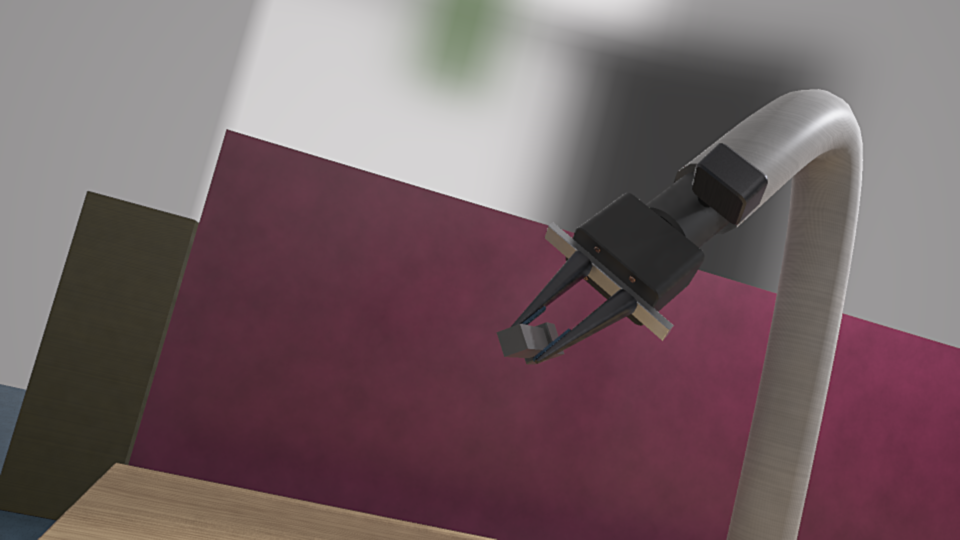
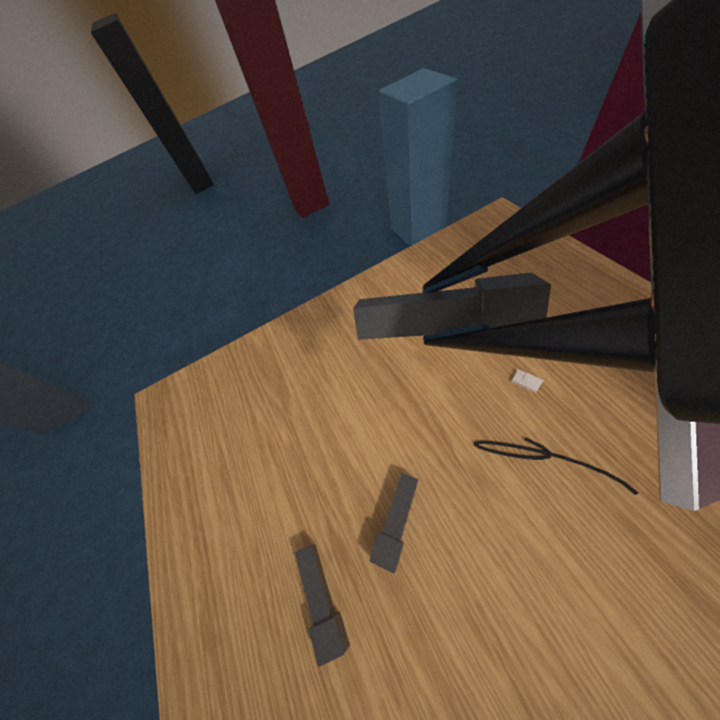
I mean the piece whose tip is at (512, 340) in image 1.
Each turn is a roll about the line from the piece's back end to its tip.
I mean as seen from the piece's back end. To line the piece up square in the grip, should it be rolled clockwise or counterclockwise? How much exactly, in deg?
clockwise, 29°
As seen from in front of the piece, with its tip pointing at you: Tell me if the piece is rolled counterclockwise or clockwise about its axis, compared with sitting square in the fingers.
clockwise
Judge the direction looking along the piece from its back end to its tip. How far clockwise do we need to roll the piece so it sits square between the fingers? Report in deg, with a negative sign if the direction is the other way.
29
